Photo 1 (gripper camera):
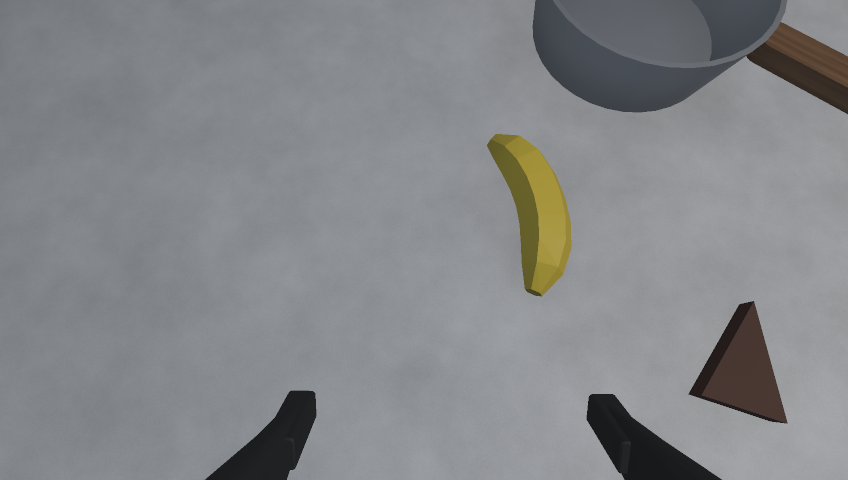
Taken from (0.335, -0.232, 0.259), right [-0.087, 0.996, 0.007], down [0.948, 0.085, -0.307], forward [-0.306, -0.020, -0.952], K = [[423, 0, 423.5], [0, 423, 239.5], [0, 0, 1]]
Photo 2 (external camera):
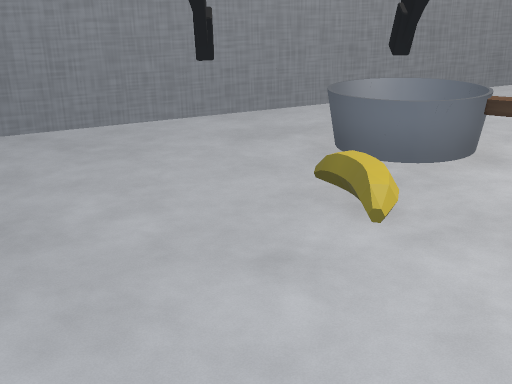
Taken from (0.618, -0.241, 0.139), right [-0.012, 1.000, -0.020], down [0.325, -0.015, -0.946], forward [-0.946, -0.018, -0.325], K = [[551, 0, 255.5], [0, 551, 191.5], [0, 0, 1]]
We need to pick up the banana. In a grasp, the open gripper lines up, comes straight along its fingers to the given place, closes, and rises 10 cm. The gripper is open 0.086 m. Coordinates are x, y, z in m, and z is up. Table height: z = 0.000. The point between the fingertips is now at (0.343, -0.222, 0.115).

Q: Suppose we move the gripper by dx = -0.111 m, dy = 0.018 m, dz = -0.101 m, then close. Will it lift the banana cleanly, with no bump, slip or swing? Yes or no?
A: No

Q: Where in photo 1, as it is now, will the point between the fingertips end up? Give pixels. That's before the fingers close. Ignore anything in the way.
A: (481, 208)

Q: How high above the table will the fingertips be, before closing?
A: 0.014 m

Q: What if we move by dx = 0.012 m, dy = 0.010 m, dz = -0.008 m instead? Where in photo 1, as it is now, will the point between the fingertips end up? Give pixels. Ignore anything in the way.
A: (478, 444)

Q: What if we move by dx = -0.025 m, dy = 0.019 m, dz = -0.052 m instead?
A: (490, 342)
